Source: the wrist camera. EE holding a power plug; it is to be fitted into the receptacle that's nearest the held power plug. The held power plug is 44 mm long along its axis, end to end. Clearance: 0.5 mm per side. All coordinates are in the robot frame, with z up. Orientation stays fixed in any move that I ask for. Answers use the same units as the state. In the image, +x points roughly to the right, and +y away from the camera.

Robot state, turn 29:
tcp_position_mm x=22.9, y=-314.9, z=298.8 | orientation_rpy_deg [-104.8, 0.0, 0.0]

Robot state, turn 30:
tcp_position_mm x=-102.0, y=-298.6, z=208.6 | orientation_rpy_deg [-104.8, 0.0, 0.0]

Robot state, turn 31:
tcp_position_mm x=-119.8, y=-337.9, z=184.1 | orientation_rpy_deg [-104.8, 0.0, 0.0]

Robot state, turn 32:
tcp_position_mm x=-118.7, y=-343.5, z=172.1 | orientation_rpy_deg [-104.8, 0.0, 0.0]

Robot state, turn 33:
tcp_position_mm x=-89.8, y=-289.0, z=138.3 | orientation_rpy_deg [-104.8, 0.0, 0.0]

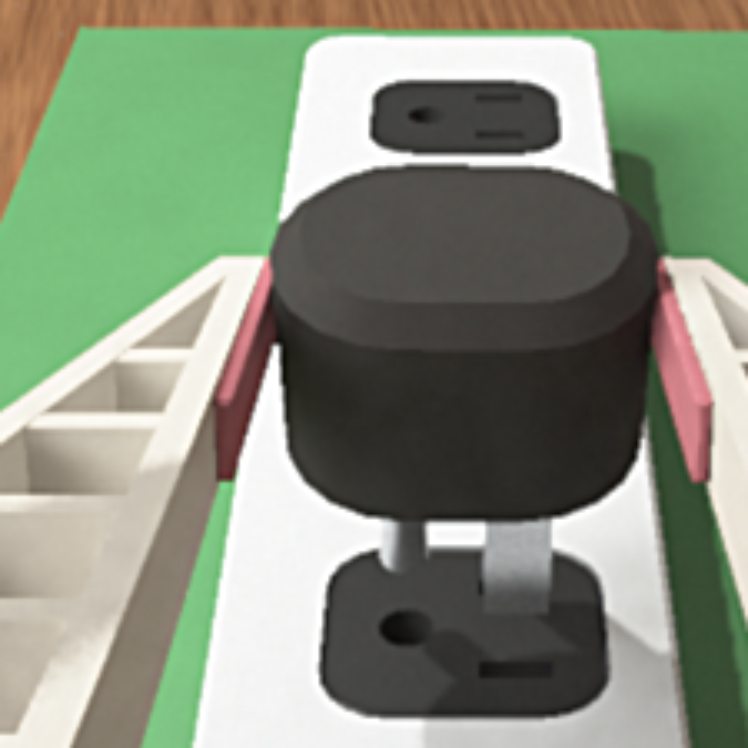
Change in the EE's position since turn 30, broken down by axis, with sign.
x=12.2, y=9.6, z=-70.3

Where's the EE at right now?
x=-89.8, y=-289.0, z=138.3
